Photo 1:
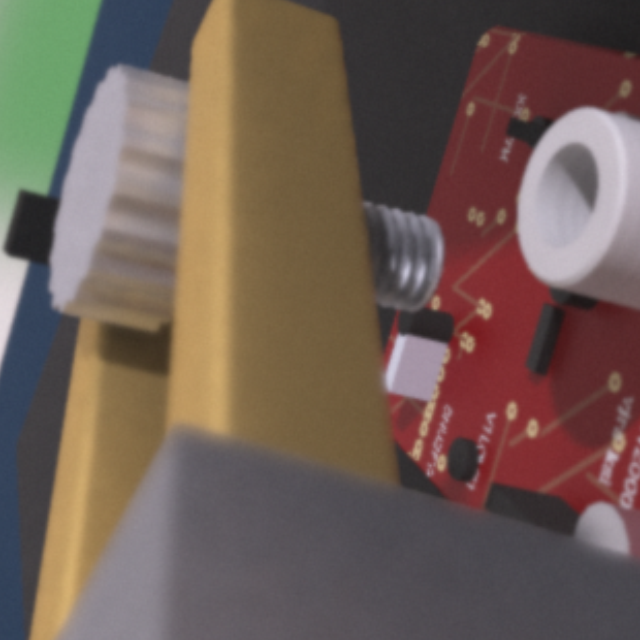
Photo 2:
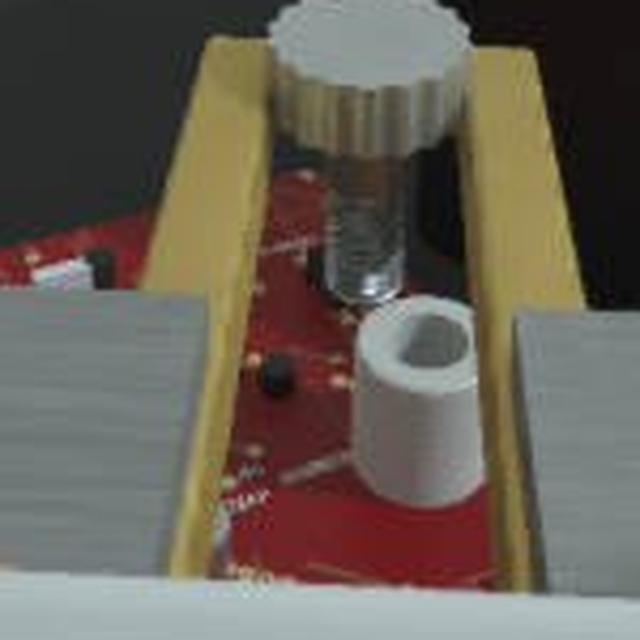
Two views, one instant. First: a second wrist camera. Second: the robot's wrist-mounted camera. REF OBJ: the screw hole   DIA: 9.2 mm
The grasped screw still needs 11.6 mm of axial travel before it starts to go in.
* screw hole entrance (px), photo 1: (565, 194)
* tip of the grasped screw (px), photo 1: (422, 265)
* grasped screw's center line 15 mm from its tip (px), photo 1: (254, 225)
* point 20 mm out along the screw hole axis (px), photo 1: (356, 135)
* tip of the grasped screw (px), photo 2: (364, 282)
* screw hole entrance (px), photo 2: (427, 340)
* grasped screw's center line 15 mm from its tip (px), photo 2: (366, 159)
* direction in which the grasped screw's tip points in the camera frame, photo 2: [-0.01, 0.90, 0.43]
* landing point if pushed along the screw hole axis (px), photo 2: (360, 371)
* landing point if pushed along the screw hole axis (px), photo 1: (543, 296)
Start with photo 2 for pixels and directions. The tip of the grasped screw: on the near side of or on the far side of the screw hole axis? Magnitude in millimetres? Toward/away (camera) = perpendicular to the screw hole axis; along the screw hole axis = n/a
near side, 5 mm
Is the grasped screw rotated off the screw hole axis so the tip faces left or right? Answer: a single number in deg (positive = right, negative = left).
0.8
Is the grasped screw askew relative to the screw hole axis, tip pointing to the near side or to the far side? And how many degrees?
far side, 0.7°
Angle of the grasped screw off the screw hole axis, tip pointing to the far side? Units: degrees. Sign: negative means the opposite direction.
0.7
